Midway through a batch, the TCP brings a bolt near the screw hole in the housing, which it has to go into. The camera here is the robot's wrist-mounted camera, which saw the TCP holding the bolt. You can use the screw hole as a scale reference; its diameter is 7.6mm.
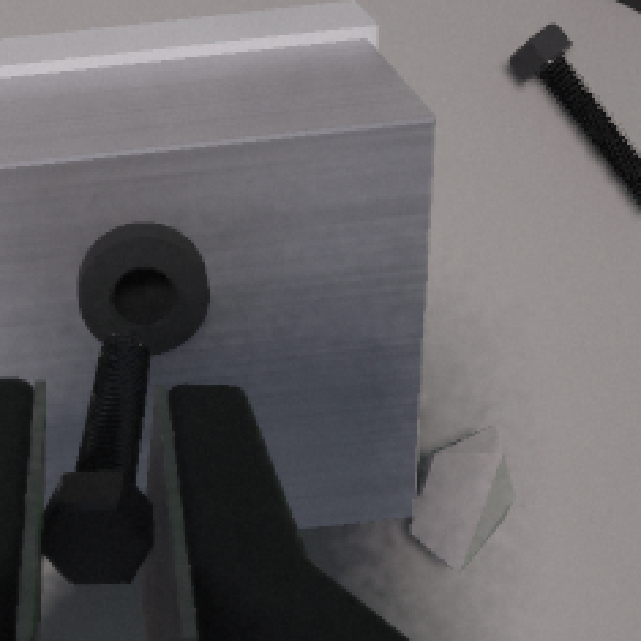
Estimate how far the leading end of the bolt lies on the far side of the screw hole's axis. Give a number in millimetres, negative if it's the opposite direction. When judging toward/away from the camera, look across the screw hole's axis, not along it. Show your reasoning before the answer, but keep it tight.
Tip at [125, 352], screw hole at [144, 298]
Gap along the axis ≈ 9.6 mm
Pushed straight in, it lands at [123, 313]
Its miss has a component of 13.4 px to the far side
Scale that way ≈ 7.4 px/mm
Offset = 13.4 / 7.4 = 1.8 mm
=> 1.8
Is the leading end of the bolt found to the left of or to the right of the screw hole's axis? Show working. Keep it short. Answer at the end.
Tip at [125, 352], screw hole at [144, 298]
Gap along the axis ≈ 9.6 mm
Pushed straight in, it lands at [123, 313]
Its miss has a component of 22.3 px left
Scale that way ≈ 8.25 px/mm
Offset = 22.3 / 8.25 = 2.7 mm
=> left
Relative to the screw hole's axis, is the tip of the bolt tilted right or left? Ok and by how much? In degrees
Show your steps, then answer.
Tip at [125, 352]
30 mm back along its center line: [99, 511]
If it were straight, that would be at [136, 513]
The difference has a component of 36.3 px left
At about 10.97 px/mm, that's 36.3 / 10.97 = 3.3 mm
Its back end leans asin(3.3 / 30) = 6° that way, so its tip points right
=> right, 6°
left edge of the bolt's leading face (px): [100, 353]
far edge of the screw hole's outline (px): [146, 326]
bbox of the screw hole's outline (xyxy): [113, 270, 175, 326]
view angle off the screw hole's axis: 26°
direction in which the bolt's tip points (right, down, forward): [0.06, -0.54, 0.84]
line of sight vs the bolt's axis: 29°
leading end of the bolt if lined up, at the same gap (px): [148, 336]
